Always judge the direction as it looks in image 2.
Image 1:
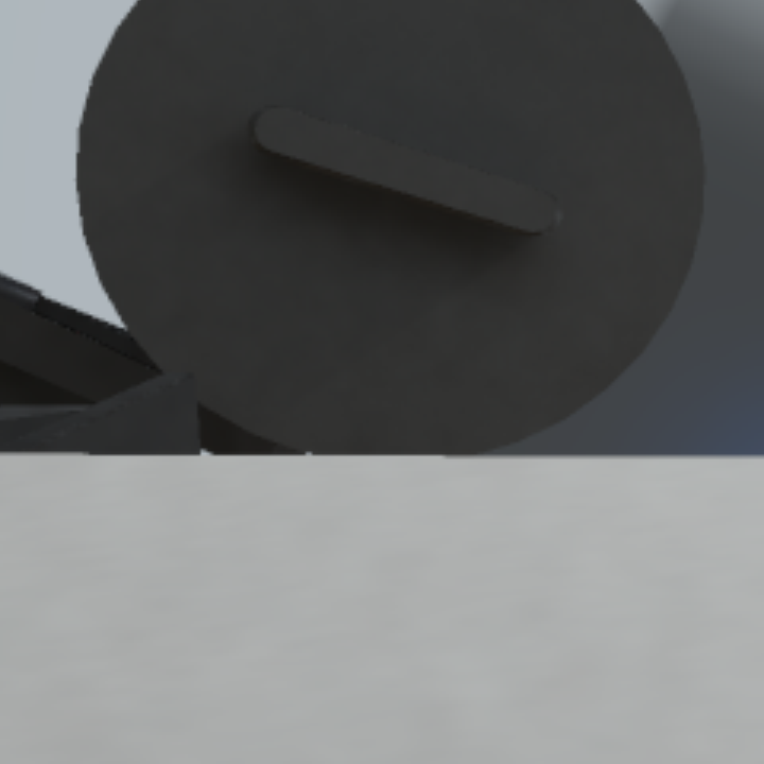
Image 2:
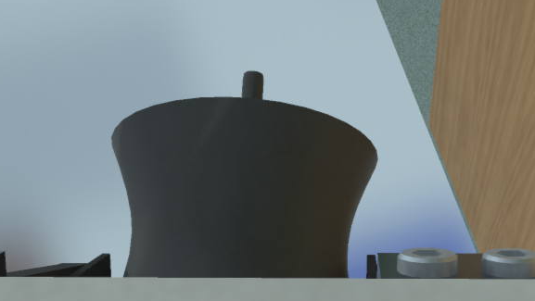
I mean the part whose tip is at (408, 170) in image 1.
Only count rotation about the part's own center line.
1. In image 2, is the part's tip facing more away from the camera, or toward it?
Away

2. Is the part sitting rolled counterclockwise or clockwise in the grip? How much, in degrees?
Clockwise, 9°

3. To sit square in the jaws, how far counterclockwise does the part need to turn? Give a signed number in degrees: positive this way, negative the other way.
+9
